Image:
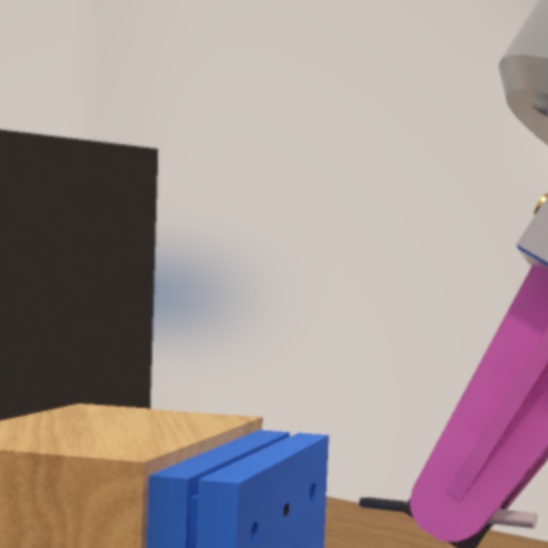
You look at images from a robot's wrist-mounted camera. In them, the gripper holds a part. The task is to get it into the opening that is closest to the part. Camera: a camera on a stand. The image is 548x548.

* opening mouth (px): (286, 510)
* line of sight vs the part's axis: 76°
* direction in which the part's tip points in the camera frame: [-0.91, -0.08, 0.40]
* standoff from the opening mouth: 1.45 cm
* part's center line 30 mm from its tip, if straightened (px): (528, 517)
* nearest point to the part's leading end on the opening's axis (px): (361, 517)
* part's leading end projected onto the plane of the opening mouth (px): (285, 494)
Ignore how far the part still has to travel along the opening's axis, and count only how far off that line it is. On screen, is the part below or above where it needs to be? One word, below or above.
above
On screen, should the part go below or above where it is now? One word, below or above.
below
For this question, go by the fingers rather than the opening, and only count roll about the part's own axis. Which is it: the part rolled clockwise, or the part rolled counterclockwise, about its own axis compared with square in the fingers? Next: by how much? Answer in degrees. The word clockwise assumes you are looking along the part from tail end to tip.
Hard to tell from this view: somewhere between 24° clockwise and 5° counterclockwise. A closer look or another angle would help.
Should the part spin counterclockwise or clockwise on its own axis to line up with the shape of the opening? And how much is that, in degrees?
Unclear from this view: probably between 9° clockwise and 20° counterclockwise. A closer look or another angle would help.
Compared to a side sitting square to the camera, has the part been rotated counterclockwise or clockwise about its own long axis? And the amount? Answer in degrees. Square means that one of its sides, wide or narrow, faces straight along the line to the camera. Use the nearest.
Unclear from this view: probably between 16° clockwise and 13° counterclockwise. I'd look again from closer, or from another side.
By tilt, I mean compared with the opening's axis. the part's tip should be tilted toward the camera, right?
yes
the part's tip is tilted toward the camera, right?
no
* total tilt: 4°
